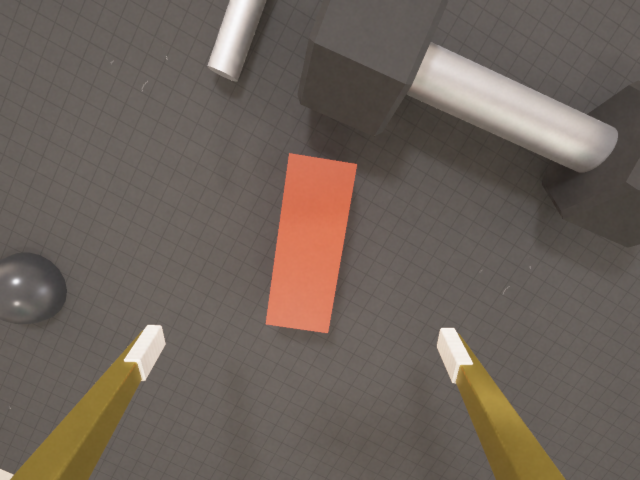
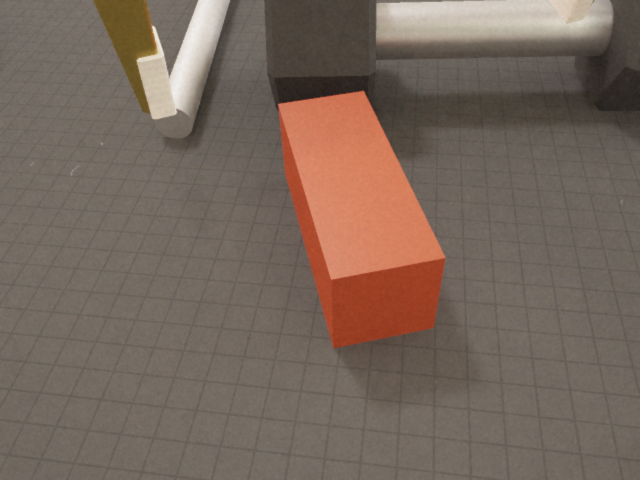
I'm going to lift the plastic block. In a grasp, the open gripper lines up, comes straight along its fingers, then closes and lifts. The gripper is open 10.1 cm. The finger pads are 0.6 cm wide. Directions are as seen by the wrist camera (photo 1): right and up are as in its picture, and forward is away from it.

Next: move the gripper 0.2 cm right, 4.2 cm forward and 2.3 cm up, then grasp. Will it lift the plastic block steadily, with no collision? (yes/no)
no

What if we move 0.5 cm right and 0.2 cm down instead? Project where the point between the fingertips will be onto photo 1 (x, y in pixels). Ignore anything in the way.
(315, 340)

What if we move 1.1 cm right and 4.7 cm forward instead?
(329, 310)

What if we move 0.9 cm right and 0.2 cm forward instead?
(326, 334)

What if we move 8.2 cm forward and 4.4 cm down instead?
(308, 371)

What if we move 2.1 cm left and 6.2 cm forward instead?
(269, 305)

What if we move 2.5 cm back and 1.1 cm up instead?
(297, 322)

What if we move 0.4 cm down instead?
(301, 346)

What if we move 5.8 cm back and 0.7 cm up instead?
(286, 377)
